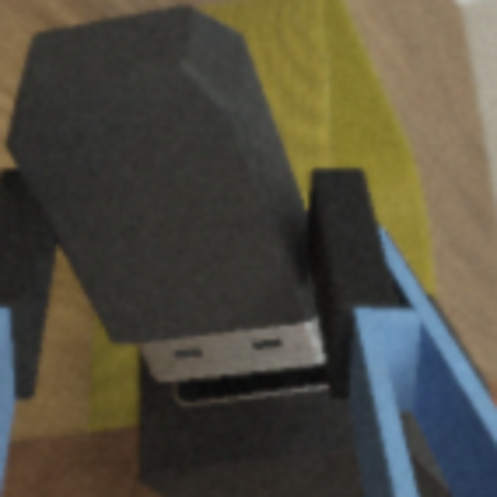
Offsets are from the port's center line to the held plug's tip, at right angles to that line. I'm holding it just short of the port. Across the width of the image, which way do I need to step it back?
To the left.
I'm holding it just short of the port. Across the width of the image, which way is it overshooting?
To the right.
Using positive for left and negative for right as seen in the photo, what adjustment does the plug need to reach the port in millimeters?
+3.7 mm
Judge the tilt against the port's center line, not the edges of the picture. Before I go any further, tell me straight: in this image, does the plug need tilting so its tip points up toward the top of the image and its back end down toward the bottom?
Yes
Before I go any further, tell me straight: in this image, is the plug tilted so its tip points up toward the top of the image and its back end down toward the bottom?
No
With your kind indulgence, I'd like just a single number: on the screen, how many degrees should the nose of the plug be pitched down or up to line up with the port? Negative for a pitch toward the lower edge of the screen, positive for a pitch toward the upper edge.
+20°
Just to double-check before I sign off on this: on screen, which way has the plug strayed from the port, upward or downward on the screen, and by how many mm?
Downward, 3.4 mm
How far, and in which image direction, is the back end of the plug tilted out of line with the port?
2° to the right
